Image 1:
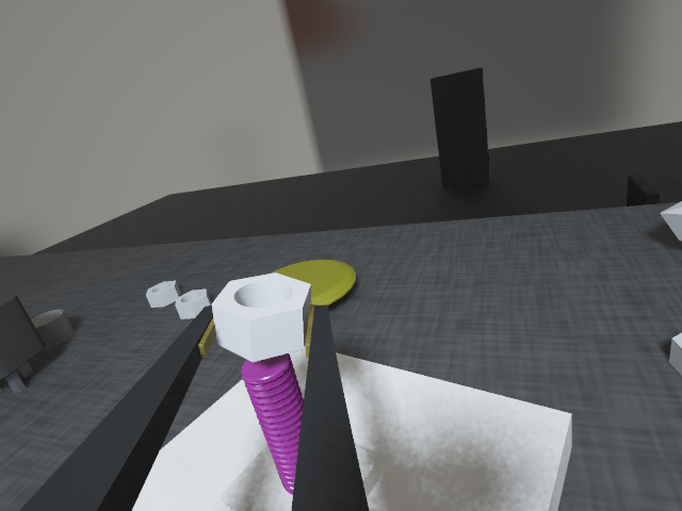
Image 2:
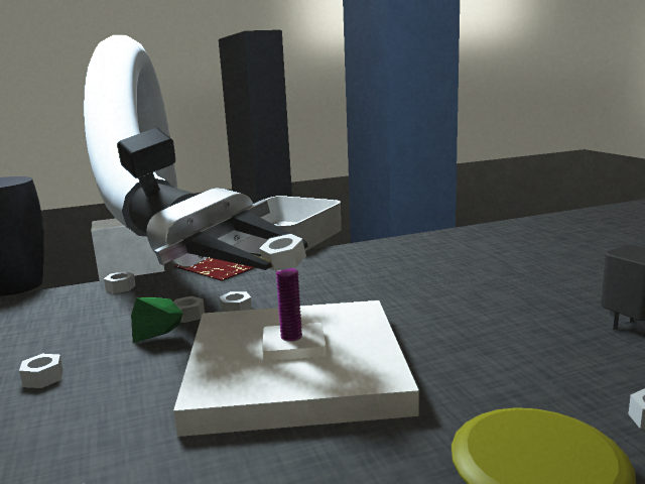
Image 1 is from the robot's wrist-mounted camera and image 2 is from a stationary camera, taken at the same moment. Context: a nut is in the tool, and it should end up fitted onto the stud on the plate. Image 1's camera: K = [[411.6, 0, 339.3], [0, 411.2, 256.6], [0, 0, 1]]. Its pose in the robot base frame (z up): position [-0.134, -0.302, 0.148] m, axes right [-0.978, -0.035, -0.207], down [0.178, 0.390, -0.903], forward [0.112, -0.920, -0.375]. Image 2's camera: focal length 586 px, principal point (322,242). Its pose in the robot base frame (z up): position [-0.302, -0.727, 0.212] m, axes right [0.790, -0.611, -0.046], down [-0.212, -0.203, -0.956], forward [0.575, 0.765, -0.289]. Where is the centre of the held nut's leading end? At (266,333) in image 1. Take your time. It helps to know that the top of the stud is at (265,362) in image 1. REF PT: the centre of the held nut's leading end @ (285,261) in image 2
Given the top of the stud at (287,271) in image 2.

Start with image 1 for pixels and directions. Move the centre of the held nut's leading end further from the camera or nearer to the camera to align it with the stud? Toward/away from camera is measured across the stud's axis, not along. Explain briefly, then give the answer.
Image 1: lower end at (266,333), stud at (265,362)
Image 2: lower end at (285,261), stud at (287,271)
Let g be the gap along the axis, d the offset away from image 1's camera, and s the offset to the right in image 1
s ≈ 3.3 mm
In image 1 it looks 8.1 mm out along the axis: 0.84 g + 0.54 d - 0.01 s = 8.1
In image 2 it looks -0.7 mm across the axis (right is positive): 0.82 d - 0.58 s = -0.7
Solving: g = 8.7 mm, d = 1.5 mm
Answer: Nearer

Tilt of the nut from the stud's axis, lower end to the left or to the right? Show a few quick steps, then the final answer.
Lower end at (266,333)
10 mm back along its center line: (264,304)
If it were straight, that would be at (257,305)
The difference has a component of 6.7 px to the right
At about 3.45 px/mm, that's 6.7 / 3.45 = 1.9 mm
Its tail end leans asin(1.9 / 10) = 11° that way, so its lower end points to the left
Answer: Left

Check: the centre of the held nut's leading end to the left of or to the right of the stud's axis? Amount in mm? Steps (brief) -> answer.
Lower end at (266,333), stud at (265,362)
Gap along the axis ≈ 8.7 mm
Pushed straight on, it lands at (274,356)
Its miss has a component of 10.9 px to the right
Scale that way ≈ 3.31 px/mm
Offset = 10.9 / 3.31 = 3.3 mm
Answer: Right, 3.3 mm

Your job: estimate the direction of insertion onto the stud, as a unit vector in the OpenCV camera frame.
[0.21, 0.90, 0.38]

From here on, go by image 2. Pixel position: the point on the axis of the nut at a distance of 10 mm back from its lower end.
(281,248)

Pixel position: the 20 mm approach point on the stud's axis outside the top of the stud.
(285,243)

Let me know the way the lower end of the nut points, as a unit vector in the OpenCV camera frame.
[0.20, 0.89, 0.41]

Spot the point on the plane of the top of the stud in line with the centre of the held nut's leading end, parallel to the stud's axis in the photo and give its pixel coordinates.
(286,273)

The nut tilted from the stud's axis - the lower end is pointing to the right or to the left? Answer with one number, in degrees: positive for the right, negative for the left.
+10
